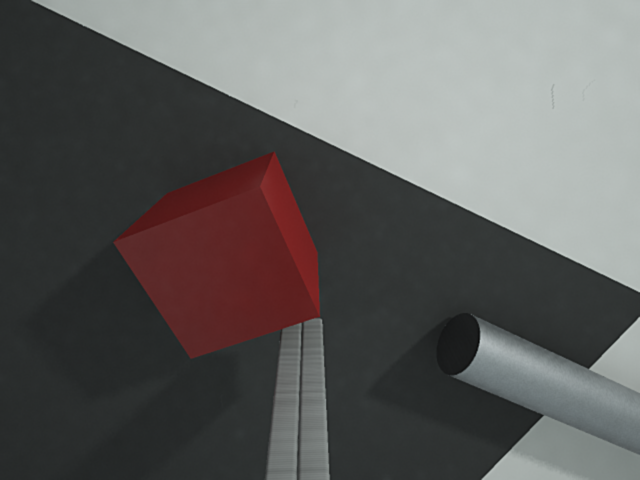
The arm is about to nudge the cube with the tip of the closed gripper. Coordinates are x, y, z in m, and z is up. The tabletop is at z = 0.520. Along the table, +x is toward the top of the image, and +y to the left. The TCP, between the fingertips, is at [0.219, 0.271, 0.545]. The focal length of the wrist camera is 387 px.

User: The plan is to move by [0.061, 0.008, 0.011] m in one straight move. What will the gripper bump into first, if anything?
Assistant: The cube
